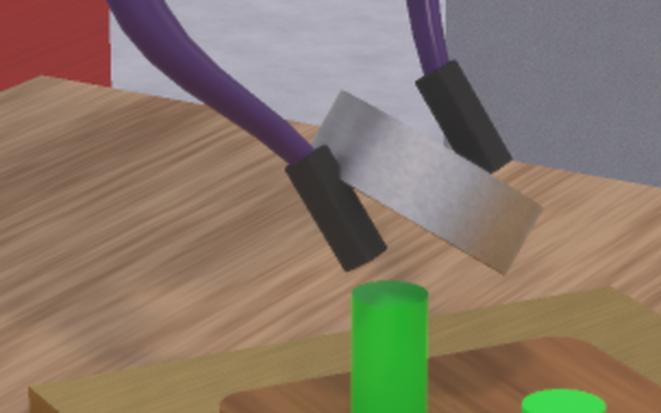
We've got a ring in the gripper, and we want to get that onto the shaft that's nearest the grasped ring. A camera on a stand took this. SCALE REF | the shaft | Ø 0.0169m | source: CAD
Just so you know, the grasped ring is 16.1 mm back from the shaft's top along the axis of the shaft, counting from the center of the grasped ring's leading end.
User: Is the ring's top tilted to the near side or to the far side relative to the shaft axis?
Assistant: Far side
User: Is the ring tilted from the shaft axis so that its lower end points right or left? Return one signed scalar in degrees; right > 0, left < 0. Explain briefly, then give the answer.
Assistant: Lower end at (404, 217)
10 mm back along its center line: (426, 177)
If it were straight, that would be at (404, 173)
The difference has a component of 22.2 px right
At about 4.61 px/mm, that's 22.2 / 4.61 = 4.8 mm
Its top leans asin(4.8 / 10) = 29° that way, so its lower end points left
Answer: -29
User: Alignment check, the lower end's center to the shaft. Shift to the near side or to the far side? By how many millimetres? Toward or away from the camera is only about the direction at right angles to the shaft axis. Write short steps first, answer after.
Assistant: Lower end at (404, 217), shaft at (390, 293)
Gap along the axis ≈ 16.1 mm
Pushed straight on, it lands at (403, 287)
Its miss has a component of 5.8 px to the far side
Scale that way ≈ 1.54 px/mm
Offset = 5.8 / 1.54 = 3.8 mm
Answer: 3.8 mm to the near side
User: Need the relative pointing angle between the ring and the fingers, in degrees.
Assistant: 60
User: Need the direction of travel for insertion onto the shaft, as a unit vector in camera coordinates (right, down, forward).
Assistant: [-0.04, 0.90, 0.44]
